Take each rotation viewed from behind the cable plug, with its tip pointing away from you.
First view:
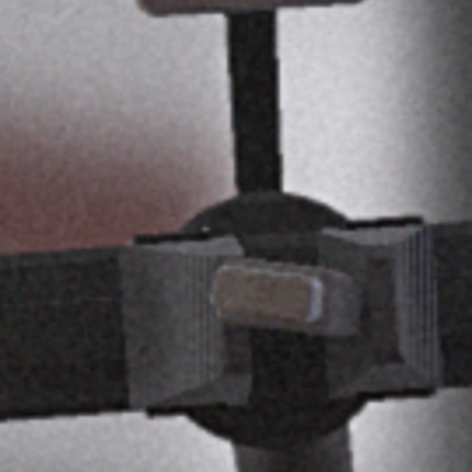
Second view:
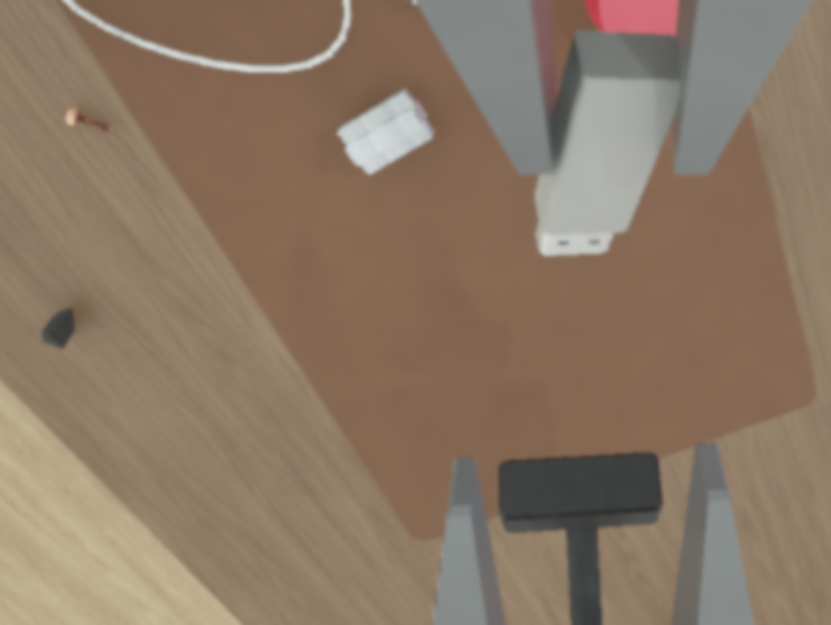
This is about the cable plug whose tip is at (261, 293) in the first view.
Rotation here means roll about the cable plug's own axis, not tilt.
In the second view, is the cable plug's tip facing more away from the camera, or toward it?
Away
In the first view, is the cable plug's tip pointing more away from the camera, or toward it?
Toward
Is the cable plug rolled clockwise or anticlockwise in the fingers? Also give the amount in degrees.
Anticlockwise, 12°
